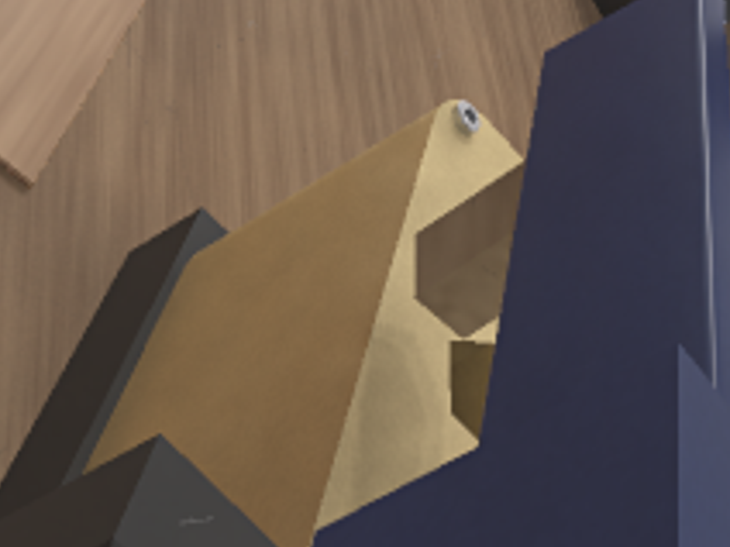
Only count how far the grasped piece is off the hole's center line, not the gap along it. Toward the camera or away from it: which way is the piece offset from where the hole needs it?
Toward

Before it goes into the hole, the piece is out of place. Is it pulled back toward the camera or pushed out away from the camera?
Pulled back

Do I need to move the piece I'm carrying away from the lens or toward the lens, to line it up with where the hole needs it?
I need to move it away from the lens.

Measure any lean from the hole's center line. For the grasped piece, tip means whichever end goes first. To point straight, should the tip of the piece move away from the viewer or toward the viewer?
toward

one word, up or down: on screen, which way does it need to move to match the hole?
down

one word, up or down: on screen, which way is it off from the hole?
up
